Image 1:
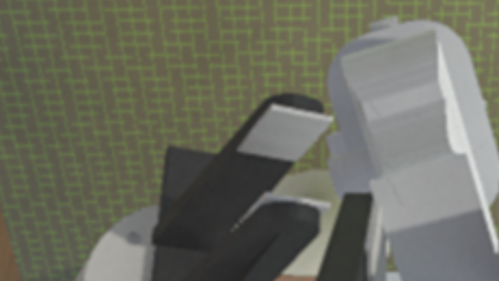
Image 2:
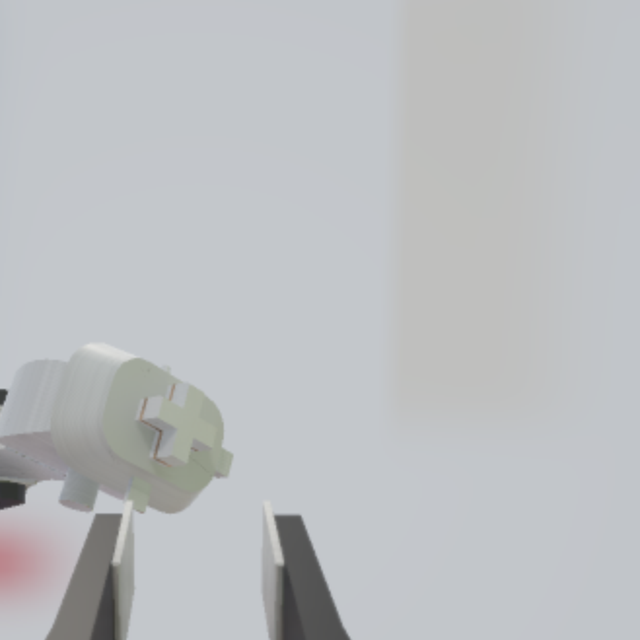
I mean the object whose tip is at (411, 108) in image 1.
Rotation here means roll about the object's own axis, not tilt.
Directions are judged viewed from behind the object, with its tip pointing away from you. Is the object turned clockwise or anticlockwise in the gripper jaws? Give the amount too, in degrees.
Anticlockwise, 16°
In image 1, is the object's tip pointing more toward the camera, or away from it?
Away
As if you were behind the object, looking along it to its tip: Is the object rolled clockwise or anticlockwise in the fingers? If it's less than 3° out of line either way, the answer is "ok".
Anticlockwise
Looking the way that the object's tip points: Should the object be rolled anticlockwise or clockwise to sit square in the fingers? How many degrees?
Clockwise, 16°
